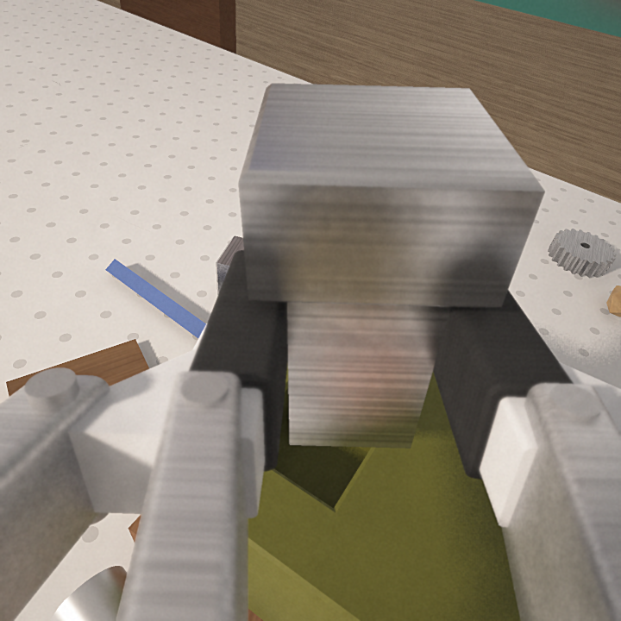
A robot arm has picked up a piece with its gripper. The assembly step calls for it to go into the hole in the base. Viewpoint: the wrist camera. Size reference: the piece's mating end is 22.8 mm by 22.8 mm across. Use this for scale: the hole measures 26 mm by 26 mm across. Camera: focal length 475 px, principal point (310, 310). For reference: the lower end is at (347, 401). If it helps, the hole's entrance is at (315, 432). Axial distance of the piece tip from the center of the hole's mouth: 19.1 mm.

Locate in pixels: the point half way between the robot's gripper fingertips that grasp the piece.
(358, 292)
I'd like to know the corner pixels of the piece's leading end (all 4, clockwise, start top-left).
(300, 363), (391, 366), (402, 446), (296, 443)
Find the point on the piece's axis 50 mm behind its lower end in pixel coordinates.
(372, 177)
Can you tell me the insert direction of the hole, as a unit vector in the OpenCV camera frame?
[-0.09, 0.71, 0.69]
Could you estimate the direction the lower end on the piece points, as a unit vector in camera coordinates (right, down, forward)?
[-0.02, 0.75, 0.66]
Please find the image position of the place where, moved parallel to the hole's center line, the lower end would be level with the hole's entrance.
(335, 448)
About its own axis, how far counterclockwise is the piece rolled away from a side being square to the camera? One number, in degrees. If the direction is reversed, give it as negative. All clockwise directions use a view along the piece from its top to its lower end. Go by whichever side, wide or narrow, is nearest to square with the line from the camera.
7
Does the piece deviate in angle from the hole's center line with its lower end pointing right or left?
Right
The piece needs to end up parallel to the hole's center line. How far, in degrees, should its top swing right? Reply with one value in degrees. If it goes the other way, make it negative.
5
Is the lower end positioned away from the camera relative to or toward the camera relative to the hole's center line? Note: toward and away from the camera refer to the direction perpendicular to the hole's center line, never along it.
Toward
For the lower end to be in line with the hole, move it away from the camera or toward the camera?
Away
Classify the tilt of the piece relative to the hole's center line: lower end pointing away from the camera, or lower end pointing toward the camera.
Toward
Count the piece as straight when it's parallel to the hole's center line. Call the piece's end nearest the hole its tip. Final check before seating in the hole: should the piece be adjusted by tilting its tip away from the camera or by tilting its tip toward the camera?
It should be adjusted by tilting its tip 2° away from the camera.
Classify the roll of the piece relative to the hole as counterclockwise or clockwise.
Counterclockwise
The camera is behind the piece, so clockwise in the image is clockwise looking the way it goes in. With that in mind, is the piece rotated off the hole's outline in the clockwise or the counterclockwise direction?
It's rotated off in the counterclockwise direction.
